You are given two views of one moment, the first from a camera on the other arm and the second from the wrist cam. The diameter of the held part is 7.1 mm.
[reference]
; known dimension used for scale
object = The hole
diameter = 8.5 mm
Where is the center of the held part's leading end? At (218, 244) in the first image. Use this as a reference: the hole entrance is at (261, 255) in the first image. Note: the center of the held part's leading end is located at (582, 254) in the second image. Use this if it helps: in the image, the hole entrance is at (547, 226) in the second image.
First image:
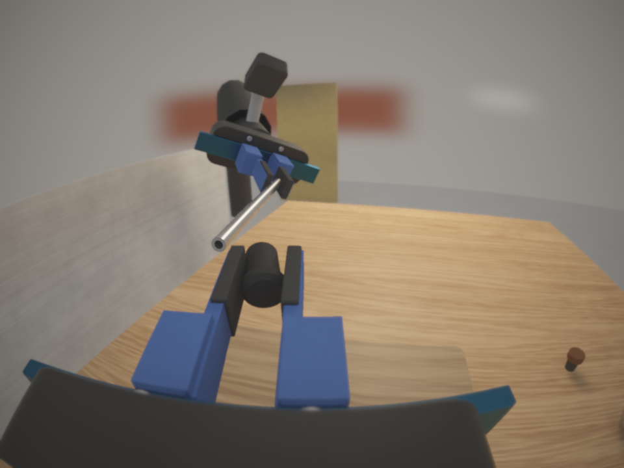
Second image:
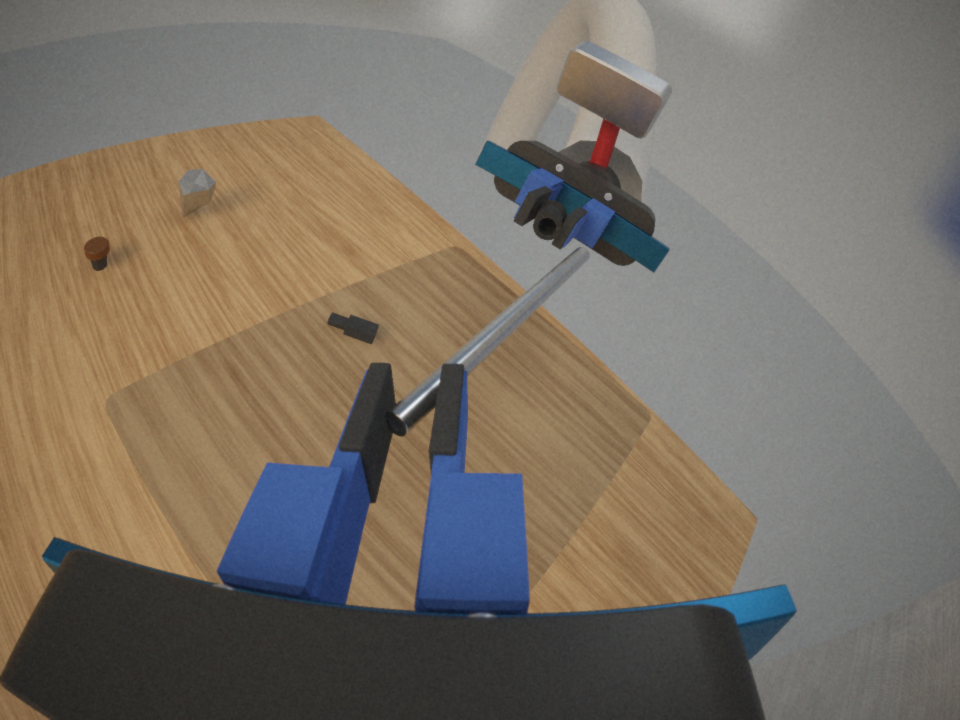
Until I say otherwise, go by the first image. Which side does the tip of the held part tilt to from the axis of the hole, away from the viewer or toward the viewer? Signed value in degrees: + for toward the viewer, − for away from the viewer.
6

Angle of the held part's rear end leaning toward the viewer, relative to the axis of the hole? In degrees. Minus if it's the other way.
-6

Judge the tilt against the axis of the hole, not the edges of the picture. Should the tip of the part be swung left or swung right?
It should be swung right.

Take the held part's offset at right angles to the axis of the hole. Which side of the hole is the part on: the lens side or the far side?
the far side
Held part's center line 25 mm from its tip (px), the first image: (236, 225)
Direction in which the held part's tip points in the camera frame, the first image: [-0.10, 0.37, -0.93]
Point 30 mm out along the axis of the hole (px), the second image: (541, 246)
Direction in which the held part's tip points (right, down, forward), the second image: [0.50, -0.48, 0.72]
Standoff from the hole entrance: 11.9 mm
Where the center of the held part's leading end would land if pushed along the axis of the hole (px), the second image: (582, 246)
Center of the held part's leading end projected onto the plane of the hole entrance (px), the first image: (216, 260)
